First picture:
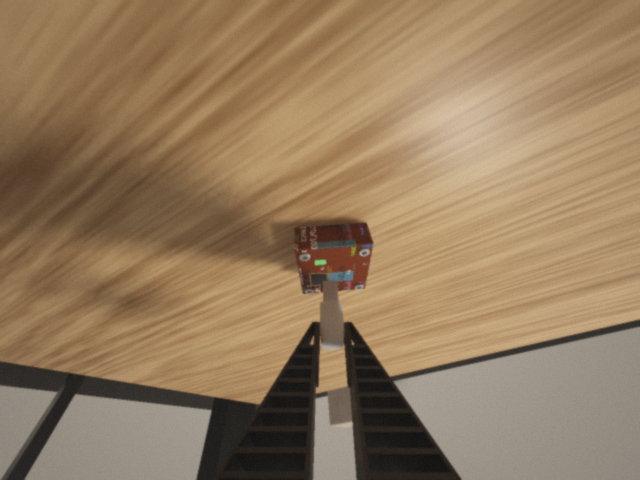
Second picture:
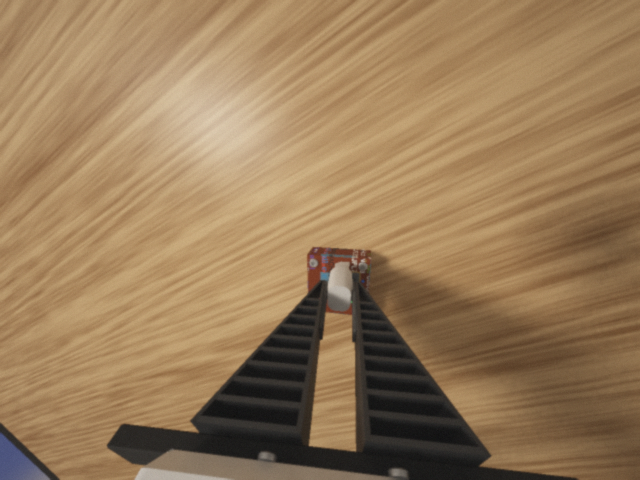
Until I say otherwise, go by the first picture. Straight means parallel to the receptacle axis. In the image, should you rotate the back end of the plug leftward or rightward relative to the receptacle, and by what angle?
Rightward, 4°
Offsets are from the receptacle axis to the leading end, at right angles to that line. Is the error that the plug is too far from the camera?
Yes
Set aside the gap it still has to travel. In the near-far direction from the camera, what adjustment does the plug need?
Move it nearer the camera.
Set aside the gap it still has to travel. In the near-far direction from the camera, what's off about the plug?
It's too far from the camera.
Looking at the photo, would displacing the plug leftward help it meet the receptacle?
Yes
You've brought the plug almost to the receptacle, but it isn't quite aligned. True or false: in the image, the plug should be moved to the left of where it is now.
True
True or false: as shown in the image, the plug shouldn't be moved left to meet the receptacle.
False
